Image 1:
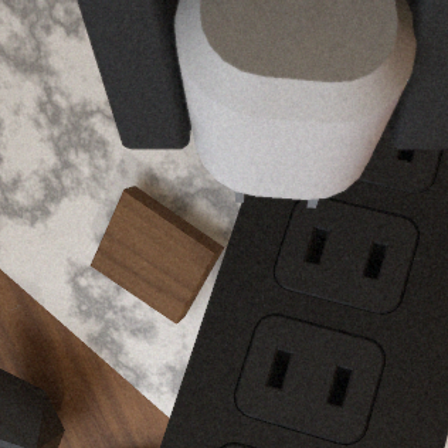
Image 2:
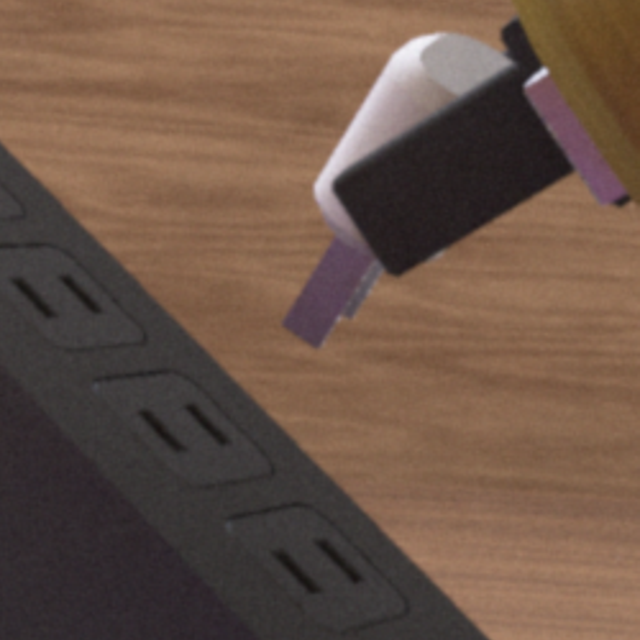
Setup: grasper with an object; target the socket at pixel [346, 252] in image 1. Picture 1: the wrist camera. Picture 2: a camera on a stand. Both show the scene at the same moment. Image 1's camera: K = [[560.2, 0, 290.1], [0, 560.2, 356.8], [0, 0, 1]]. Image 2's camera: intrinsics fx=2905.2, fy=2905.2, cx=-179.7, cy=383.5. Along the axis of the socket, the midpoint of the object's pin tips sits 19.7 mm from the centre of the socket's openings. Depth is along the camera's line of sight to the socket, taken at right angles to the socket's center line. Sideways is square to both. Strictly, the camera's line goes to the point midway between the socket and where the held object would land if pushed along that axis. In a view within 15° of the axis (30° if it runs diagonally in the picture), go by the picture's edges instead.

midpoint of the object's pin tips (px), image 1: (276, 188)
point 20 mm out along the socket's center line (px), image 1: (349, 209)
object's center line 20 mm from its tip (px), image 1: (283, 133)
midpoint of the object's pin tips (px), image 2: (316, 322)
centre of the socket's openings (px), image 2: (185, 427)
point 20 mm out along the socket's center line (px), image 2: (269, 321)
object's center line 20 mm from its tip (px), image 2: (386, 212)
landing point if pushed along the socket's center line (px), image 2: (235, 423)
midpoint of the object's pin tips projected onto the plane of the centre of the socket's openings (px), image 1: (285, 234)
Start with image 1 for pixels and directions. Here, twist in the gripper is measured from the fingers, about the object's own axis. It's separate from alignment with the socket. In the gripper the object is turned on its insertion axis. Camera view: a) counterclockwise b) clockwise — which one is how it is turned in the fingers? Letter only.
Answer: b
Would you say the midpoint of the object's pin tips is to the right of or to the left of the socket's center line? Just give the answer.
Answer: left
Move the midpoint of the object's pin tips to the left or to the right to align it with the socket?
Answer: right
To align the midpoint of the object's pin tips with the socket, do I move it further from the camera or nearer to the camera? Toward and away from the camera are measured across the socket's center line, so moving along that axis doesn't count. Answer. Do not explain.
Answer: nearer
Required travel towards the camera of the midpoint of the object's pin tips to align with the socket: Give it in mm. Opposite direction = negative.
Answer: 5
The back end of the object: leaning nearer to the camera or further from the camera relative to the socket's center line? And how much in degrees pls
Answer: nearer, 6°
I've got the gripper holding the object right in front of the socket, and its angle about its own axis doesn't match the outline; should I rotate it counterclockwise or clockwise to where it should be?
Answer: Rotate it 14° clockwise.
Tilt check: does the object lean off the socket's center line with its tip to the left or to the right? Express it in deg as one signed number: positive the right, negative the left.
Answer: -8
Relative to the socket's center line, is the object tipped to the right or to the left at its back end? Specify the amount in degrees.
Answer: right, 8°
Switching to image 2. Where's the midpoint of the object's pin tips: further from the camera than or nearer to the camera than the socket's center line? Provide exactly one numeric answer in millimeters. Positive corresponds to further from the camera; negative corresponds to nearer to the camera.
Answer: 13
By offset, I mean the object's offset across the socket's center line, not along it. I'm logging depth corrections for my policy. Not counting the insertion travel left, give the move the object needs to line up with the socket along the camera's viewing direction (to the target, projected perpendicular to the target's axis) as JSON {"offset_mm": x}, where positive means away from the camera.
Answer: {"offset_mm": -13}
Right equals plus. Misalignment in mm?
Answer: 5 mm
